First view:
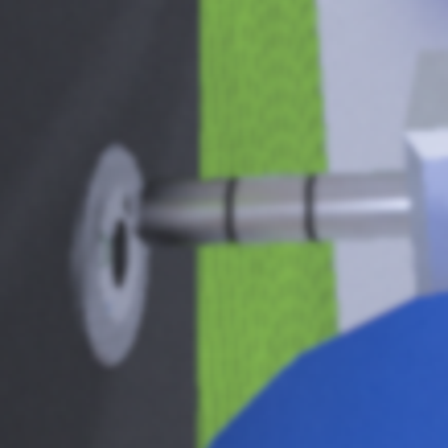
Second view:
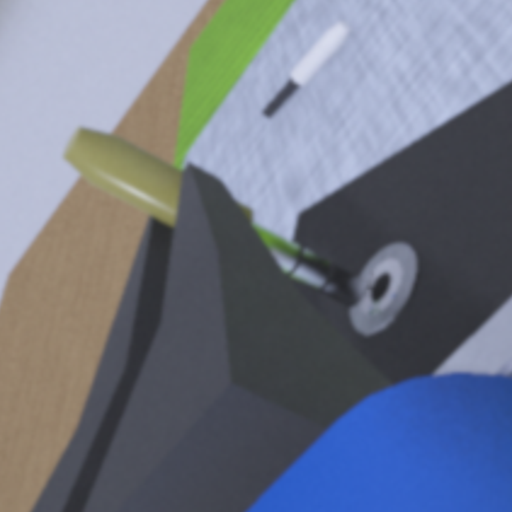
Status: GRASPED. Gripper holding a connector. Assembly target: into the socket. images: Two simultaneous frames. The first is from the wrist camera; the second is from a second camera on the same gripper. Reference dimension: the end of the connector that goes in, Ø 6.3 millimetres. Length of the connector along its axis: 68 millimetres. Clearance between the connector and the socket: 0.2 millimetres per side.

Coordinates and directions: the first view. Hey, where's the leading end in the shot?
[137, 214]

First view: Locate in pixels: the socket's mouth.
[119, 253]

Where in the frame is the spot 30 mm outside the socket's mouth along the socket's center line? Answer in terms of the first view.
[429, 241]

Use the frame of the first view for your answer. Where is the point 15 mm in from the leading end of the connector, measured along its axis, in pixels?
[293, 208]

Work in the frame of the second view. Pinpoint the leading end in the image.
[359, 295]

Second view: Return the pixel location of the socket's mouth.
[380, 286]

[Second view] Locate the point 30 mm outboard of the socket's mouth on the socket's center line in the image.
[260, 221]

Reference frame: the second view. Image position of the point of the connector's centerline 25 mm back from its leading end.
[259, 242]

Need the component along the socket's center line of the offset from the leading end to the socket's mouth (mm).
2.2

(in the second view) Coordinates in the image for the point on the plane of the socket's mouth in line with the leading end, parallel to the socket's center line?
[368, 300]

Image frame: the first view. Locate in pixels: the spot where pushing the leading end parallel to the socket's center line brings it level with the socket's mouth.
[114, 215]

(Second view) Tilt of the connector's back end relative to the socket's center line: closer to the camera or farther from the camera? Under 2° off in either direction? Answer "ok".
ok

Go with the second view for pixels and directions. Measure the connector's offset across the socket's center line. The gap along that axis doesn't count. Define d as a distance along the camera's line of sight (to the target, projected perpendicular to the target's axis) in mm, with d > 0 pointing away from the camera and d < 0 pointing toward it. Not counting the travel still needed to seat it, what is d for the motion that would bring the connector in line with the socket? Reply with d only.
-2.0
